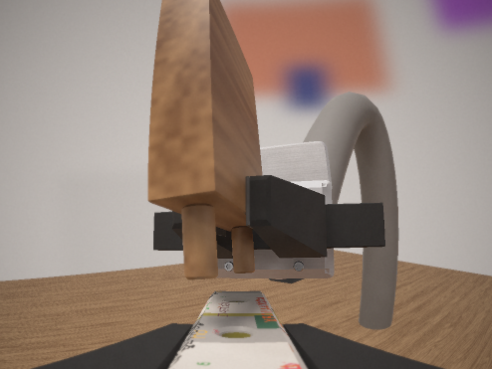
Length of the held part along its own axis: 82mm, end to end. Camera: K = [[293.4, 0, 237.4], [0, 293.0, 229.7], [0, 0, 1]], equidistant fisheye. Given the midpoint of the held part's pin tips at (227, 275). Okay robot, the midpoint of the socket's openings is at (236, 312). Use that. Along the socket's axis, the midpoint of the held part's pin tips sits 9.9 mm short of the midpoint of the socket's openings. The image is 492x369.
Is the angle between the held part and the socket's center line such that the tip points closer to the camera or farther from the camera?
closer
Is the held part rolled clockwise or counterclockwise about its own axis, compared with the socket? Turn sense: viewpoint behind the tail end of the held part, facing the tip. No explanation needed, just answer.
clockwise
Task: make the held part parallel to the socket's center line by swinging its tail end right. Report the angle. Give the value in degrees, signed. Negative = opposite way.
4
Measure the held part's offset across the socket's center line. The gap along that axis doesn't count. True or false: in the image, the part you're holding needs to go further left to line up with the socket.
False
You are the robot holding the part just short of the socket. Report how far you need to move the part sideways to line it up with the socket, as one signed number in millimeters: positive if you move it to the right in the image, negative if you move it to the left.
+2 mm
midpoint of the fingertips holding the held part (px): (218, 201)
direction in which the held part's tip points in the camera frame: [0.06, 0.99, -0.13]
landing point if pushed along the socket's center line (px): (228, 311)
